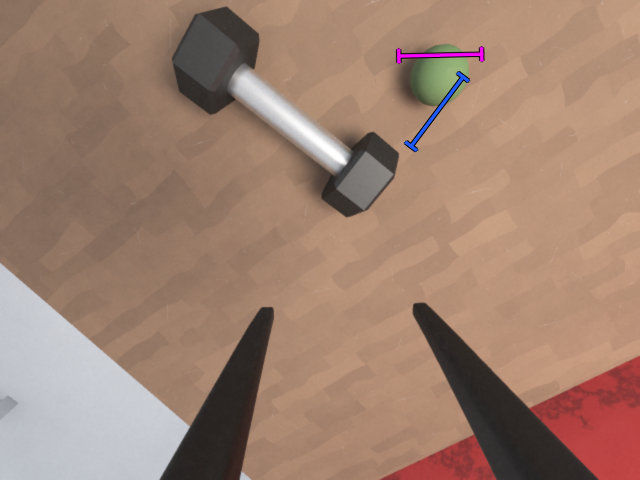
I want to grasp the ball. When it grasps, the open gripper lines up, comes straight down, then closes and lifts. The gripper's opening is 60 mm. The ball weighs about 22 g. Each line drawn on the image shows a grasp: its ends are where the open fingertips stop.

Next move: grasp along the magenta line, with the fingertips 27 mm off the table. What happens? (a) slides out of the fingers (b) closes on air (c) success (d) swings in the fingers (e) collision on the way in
a
